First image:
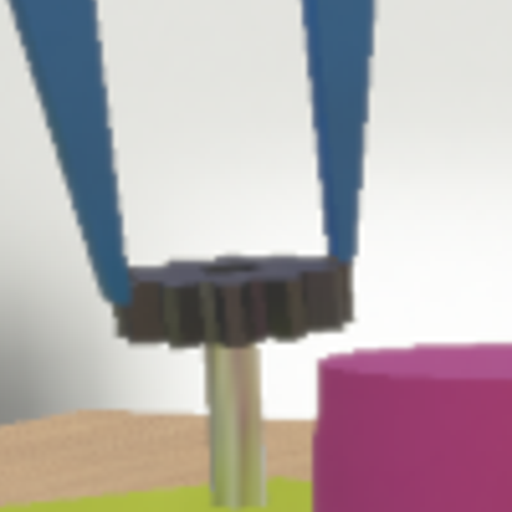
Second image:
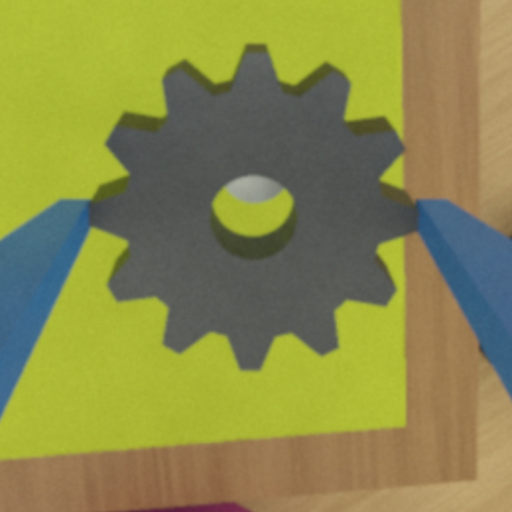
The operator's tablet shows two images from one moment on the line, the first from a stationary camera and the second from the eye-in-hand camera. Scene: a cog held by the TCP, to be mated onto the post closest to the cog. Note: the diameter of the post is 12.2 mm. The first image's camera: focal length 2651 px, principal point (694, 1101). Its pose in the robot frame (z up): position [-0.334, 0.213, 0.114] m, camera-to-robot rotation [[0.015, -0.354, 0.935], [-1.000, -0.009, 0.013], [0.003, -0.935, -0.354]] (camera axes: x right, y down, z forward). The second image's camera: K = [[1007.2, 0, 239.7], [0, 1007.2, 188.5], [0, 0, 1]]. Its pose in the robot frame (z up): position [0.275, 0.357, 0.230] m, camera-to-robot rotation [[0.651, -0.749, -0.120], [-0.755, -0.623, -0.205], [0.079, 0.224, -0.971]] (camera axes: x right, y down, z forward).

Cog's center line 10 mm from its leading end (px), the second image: (253, 213)
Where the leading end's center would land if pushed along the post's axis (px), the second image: (251, 193)
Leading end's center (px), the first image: (237, 329)
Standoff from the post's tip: 2.8 mm
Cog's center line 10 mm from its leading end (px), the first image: (232, 281)
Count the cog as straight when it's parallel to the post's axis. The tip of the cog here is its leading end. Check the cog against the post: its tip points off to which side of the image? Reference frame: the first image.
Right
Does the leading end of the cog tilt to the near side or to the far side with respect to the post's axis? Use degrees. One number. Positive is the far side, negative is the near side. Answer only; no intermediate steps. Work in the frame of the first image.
4
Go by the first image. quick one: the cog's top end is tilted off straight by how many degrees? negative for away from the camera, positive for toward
+4°
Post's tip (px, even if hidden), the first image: (230, 342)
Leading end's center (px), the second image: (252, 197)
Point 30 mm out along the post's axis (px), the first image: (222, 195)
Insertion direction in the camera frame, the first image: [0.00, 0.94, 0.35]
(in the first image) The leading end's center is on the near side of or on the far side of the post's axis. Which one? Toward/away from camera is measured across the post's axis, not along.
Near side
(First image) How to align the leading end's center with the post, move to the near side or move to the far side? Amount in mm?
Far side, 4.2 mm
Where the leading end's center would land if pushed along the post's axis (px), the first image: (238, 343)
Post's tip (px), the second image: (255, 167)
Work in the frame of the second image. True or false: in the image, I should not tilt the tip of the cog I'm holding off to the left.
False
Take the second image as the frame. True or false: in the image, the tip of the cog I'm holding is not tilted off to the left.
True
